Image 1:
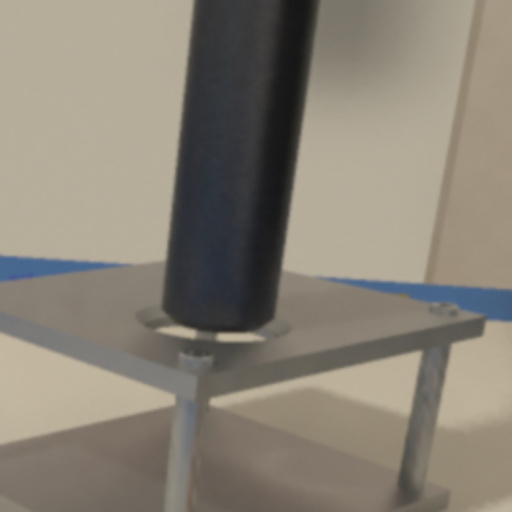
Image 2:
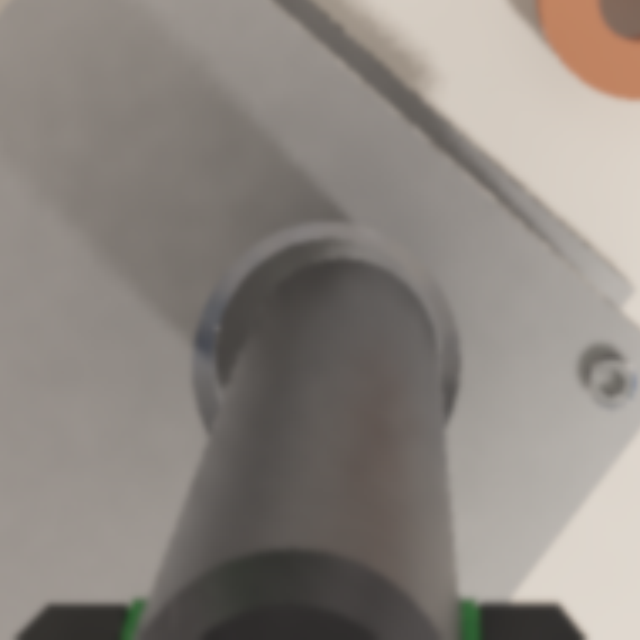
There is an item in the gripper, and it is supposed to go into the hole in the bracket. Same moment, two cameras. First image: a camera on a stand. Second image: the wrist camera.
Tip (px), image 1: (216, 322)
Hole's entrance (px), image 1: (211, 321)
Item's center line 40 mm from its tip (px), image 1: (245, 85)
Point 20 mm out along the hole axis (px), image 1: (224, 208)
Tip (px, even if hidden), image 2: (342, 355)
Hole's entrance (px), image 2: (326, 363)
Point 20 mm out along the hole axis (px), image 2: (315, 425)
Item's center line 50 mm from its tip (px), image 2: (315, 546)
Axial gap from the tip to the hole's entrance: 0 mm
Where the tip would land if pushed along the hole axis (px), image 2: (342, 355)
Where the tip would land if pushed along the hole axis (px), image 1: (215, 323)

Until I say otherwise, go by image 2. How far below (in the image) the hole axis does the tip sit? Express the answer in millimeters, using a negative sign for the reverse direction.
-1

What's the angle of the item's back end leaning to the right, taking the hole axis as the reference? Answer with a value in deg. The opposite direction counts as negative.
0

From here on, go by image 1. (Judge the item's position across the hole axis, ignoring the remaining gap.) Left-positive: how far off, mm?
-1 mm

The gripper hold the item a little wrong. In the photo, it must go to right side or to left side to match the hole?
Left side
